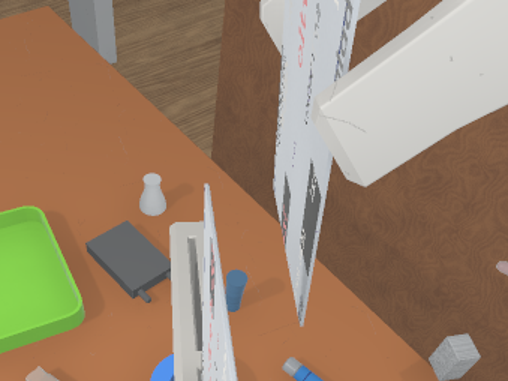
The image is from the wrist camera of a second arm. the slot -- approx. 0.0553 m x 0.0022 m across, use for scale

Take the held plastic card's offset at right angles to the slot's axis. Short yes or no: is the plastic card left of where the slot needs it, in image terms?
No

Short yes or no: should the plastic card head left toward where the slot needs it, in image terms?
Yes

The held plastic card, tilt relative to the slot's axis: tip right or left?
right

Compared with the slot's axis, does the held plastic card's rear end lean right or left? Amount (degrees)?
left, 3°

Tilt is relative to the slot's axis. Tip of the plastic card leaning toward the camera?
No

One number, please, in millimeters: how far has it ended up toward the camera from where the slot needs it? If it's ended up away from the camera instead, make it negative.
-6 mm

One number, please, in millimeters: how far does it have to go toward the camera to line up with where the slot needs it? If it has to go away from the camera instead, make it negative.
+6 mm
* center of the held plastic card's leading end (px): (286, 251)
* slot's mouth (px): (196, 286)
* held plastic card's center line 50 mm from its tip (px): (303, 95)
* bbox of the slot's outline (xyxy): [188, 236, 205, 348]
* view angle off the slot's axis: 52°
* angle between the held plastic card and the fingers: 59°
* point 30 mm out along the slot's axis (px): (196, 196)

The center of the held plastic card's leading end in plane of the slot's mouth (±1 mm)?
no
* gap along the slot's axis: 10 mm
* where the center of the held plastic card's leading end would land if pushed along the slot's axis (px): (282, 279)
